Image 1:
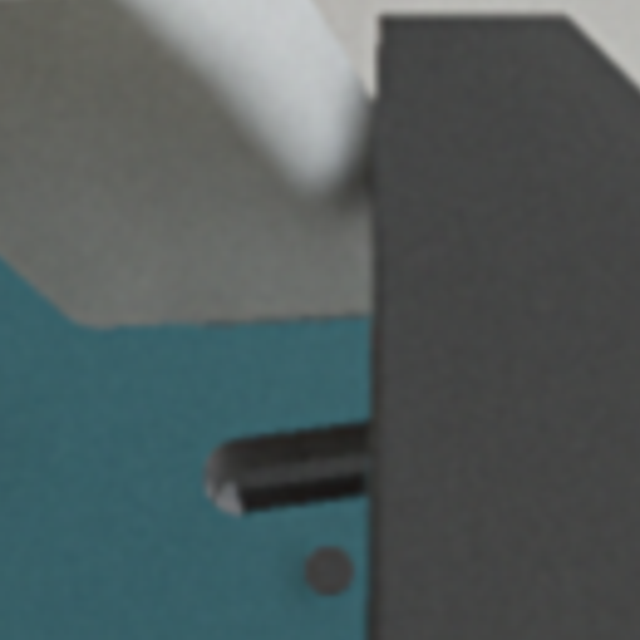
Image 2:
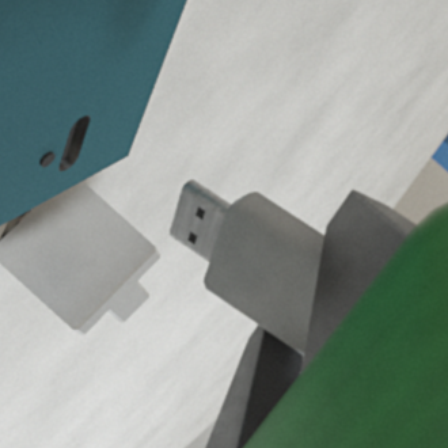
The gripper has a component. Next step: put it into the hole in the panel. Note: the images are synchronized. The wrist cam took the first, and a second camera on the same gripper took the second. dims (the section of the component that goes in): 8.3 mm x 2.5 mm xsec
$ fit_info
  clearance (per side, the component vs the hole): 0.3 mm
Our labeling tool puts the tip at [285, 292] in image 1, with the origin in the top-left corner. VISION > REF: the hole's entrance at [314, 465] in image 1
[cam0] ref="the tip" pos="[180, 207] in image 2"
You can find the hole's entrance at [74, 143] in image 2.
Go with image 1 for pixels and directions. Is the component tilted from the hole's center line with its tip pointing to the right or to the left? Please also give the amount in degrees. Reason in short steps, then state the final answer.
Tip at [285, 292]
30 mm back along its center line: [50, 20]
If it were straight, that would be at [242, 10]
The difference has a component of 193.4 px to the left
At about 35.0 px/mm, that's 193.4 / 35.0 = 5.5 mm
Its back end leans asin(5.5 / 30) = 11° that way, so its tip points to the right
=> right, 11°

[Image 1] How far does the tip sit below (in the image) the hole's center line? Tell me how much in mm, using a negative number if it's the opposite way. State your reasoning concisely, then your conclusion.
Tip at [285, 292], hole at [314, 465]
Gap along the axis ≈ 13.4 mm
Pushed straight in, it lands at [299, 381]
Its miss has a component of 84.5 px toward the top of the picture
Scale that way ≈ 24.04 px/mm
Offset = 84.5 / 24.04 = 3.5 mm
=> -3.5

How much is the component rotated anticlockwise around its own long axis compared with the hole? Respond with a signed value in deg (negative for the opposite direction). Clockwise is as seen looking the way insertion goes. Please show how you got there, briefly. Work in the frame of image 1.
Across its tip, its midline runs from [178, 298] to [394, 286]
Matched to the hole, that would run from [179, 313] to [393, 271]
So it's rolled about 8° clockwise
=> -8
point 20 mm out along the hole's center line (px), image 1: [295, 339]
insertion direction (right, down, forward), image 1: [0.00, 0.27, 0.96]
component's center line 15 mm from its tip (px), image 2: [283, 275]
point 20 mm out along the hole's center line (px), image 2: [202, 258]
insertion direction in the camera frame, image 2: [-0.74, -0.67, 0.03]
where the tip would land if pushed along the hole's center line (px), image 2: [96, 132]

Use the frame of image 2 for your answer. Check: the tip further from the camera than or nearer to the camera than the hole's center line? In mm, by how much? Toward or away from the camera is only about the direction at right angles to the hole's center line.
further, 2.3 mm

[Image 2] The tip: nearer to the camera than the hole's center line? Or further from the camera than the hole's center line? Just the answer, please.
further
